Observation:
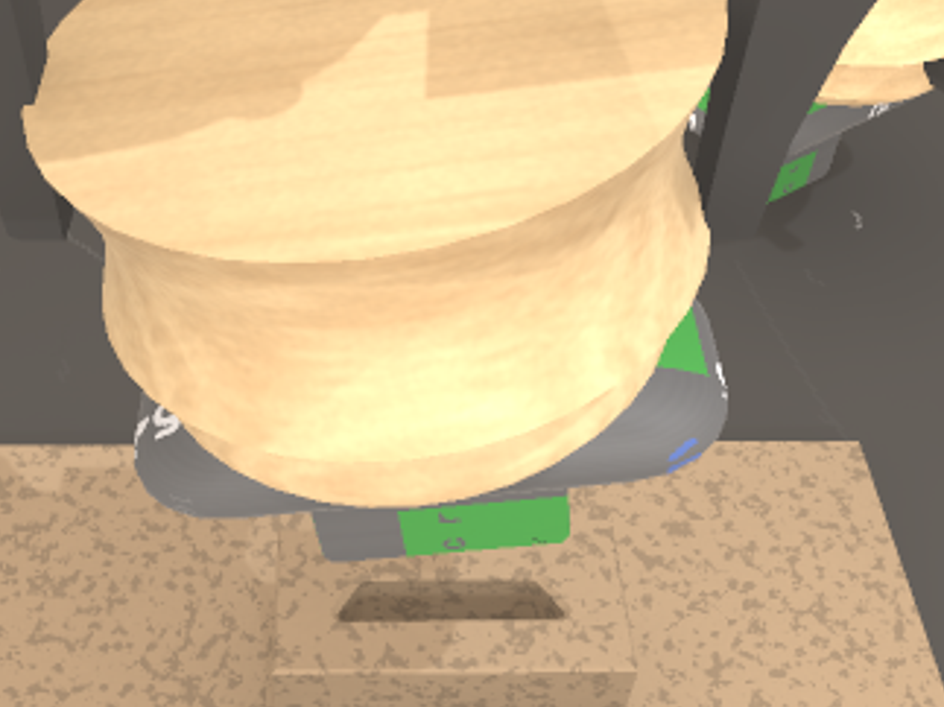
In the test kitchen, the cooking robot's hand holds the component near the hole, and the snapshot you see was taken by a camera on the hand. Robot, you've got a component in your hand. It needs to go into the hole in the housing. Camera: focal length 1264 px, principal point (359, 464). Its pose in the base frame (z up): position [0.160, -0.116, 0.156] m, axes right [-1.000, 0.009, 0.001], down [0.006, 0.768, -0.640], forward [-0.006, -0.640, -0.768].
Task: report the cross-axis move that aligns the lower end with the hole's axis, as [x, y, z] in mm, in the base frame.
[-1.6, -3.4, 0.0]
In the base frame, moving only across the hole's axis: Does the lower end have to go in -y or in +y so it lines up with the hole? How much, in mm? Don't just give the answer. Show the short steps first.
Move right ≈ 1.2 mm, along [-0.99, 0.13, 0.00]
Move away from the camera ≈ 3.6 mm, along [-0.13, -0.99, 0.00]
y: 1.2 × 0.13 + 3.6 × -0.99 = -3.4 mm
So: -y, 3.4 mm
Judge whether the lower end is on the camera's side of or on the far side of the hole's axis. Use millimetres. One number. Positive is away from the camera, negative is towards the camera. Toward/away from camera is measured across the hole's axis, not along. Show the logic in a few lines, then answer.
Lower end at (445, 535), hole at (450, 596)
Gap along the axis ≈ 16.3 mm
Pushed straight in, it lands at (437, 621)
Its miss has a component of 26.1 px towards the camera
Scale that way ≈ 7.34 px/mm
Offset = 26.1 / 7.34 = 3.6 mm
So: -3.6
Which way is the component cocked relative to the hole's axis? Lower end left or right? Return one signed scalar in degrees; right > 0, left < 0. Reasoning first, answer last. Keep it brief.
Lower end at (445, 535)
50 mm back along its center line: (379, 133)
If it were straight, that would be at (481, 127)
The difference has a component of 101.0 px left
At about 13.64 px/mm, that's 101.0 / 13.64 = 7.4 mm
Its rear end leans asin(7.4 / 50) = 9° that way, so its lower end points right
So: 9
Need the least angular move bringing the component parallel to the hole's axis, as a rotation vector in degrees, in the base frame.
[0, -9, 0]
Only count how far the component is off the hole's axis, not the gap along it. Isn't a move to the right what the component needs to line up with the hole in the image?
Yes
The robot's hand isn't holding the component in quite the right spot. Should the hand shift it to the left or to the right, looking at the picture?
It should shift it to the right.
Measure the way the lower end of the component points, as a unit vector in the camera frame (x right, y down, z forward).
[0.15, 0.63, 0.76]
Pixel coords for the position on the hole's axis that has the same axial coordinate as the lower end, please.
(459, 509)
